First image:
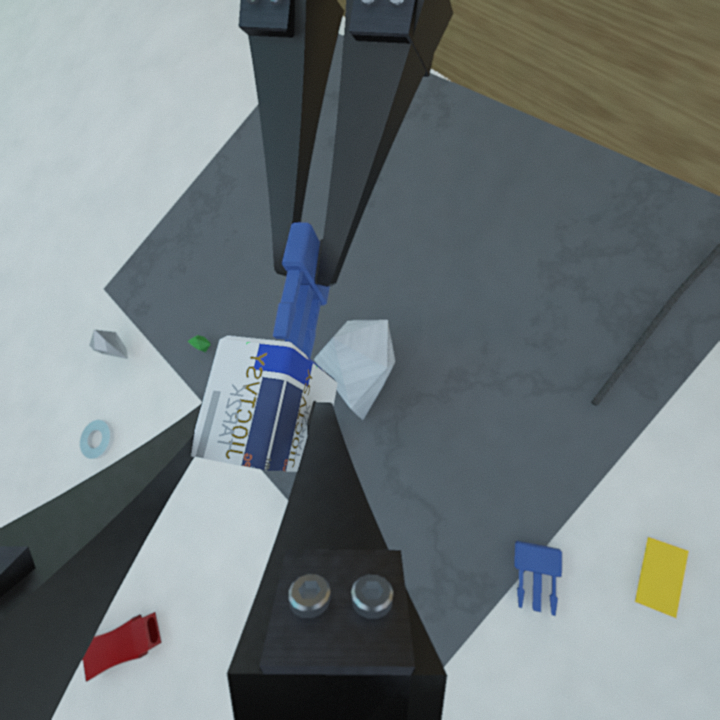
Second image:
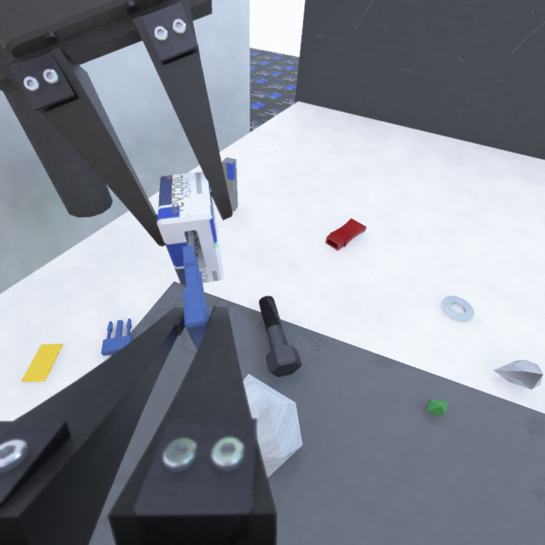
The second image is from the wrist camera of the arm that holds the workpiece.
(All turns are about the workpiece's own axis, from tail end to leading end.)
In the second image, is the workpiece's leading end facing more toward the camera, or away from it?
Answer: away
